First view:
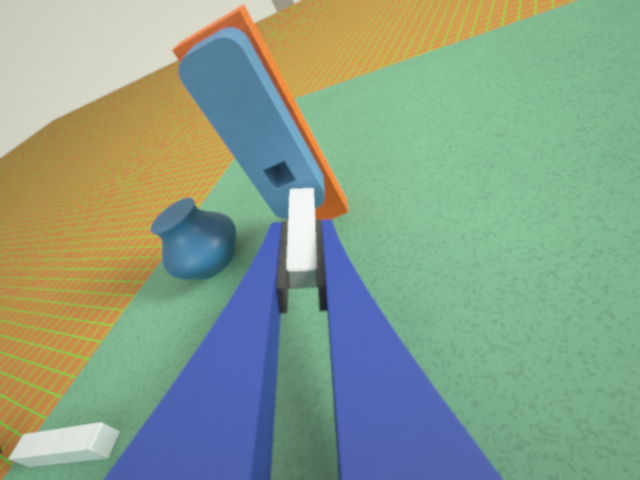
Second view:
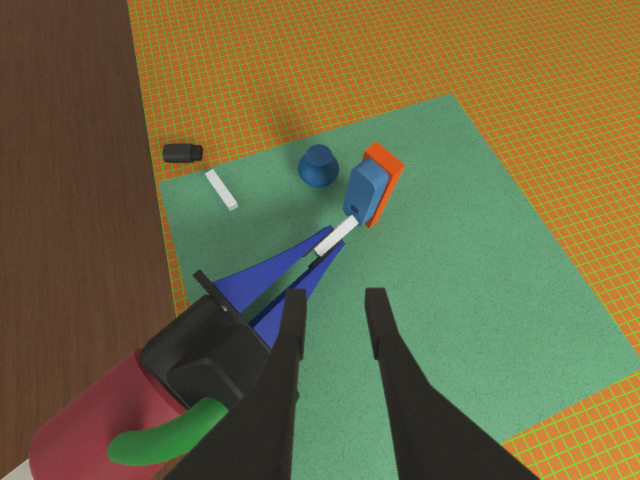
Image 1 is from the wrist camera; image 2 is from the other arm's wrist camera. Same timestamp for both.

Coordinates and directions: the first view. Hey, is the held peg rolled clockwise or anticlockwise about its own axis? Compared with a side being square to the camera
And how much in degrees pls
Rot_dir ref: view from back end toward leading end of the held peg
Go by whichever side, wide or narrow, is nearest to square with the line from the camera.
Anticlockwise, 3°

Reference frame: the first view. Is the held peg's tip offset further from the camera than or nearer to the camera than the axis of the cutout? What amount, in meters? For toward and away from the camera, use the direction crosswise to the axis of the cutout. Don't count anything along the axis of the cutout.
Further, 0.0082 m

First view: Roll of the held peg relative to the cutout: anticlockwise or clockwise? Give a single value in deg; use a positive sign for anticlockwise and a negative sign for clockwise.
-24

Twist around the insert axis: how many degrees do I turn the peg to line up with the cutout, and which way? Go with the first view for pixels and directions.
24°, counterclockwise
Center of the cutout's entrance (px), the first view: (279, 175)
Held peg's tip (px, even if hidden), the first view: (302, 197)
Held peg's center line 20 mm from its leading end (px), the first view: (302, 230)
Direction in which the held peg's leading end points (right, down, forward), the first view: [-0.05, -0.65, 0.76]
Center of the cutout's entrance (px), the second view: (353, 209)
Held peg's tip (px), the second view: (353, 219)
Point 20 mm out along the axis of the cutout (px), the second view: (335, 224)
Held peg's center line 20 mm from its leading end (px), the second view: (336, 234)
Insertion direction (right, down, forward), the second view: [0.73, -0.63, 0.26]
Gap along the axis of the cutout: 0.0014 m
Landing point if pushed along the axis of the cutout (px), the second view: (354, 218)
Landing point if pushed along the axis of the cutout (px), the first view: (302, 195)
